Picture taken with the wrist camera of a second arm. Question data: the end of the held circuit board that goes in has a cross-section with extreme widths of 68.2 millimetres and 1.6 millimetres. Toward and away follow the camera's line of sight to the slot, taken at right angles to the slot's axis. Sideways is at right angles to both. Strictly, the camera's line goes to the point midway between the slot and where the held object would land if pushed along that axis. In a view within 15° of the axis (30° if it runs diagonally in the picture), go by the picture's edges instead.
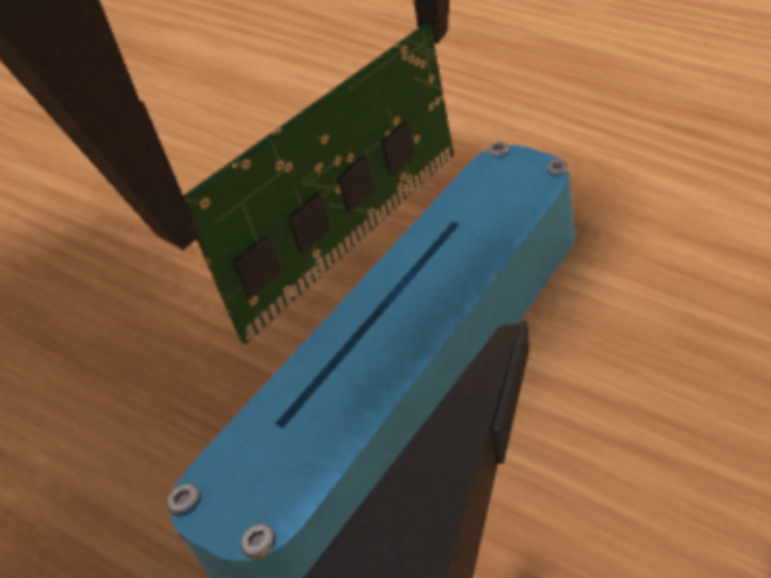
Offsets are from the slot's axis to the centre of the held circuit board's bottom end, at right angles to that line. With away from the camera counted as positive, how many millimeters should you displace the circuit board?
2 mm

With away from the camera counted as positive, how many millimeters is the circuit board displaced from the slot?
-2 mm

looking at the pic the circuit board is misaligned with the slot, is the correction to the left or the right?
to the left

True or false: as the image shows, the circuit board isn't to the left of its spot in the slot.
True

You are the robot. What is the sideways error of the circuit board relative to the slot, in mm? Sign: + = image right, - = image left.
+1 mm

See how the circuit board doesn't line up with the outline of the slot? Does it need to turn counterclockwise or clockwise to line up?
counterclockwise

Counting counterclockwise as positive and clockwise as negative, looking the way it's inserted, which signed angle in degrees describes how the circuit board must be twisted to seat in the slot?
2°

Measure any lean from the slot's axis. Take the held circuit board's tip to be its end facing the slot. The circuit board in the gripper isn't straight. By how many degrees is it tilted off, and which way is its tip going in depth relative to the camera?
2°, tip toward the camera

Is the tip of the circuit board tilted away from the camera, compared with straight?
No

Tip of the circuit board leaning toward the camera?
Yes
